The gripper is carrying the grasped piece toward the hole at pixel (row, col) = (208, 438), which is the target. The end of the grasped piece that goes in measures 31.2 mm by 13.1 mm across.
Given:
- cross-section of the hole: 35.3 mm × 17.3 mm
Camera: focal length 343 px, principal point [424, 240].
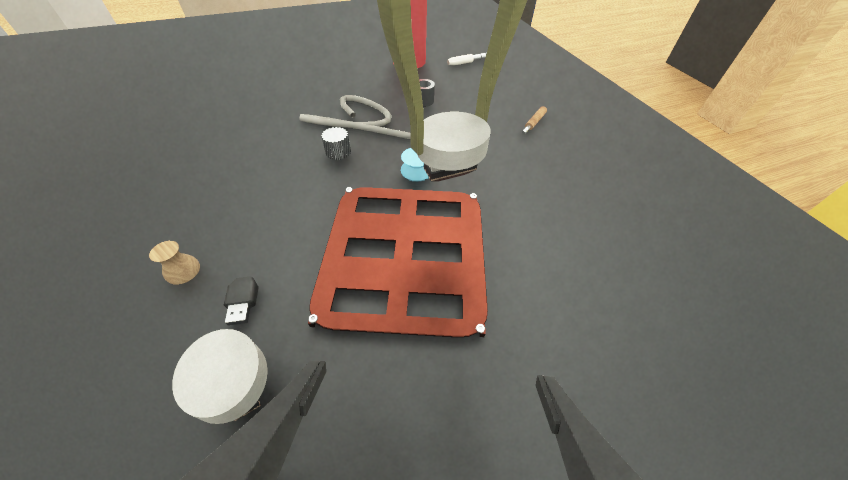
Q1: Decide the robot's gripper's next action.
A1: Twist the grasped piece 24 degrees clockwise, as seen from its top. Move the grasped piece 6 mm to the left and 18 mm away from the viewer. Then push it straight in.
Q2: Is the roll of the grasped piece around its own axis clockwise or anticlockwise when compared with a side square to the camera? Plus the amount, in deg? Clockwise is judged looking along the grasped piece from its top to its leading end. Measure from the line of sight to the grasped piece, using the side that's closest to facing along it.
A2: anticlockwise, 27 degrees
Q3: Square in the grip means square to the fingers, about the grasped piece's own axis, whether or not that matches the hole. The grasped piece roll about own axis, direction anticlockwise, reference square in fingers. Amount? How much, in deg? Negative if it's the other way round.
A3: -14
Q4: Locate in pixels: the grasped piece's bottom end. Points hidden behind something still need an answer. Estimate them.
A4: [449, 174]
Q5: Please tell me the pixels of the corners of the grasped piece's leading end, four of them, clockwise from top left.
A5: [434, 173], [459, 167], [464, 174], [439, 181]
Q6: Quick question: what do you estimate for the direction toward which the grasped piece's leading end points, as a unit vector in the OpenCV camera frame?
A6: [-0.01, 0.62, 0.79]
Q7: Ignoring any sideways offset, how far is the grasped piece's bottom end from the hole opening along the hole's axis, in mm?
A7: 50 mm
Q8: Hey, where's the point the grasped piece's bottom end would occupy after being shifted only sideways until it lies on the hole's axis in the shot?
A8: [442, 157]
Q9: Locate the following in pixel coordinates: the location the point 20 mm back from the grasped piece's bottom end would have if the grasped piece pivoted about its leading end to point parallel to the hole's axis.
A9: [452, 148]
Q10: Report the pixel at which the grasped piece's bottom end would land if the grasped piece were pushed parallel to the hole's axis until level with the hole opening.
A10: [444, 225]
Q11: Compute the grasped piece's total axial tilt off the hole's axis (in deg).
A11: 1 degree
